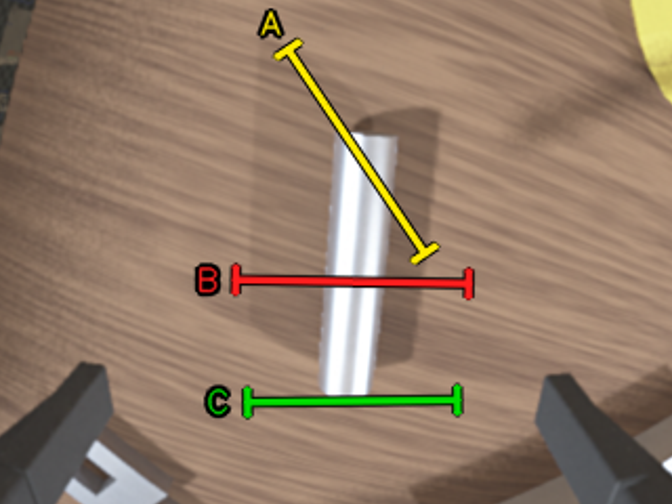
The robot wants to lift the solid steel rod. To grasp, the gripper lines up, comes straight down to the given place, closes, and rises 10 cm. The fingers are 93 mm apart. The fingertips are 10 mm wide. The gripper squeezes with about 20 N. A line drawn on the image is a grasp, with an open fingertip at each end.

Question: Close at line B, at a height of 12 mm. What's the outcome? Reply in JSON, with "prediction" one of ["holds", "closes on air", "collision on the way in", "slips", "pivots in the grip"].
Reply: {"prediction": "holds"}
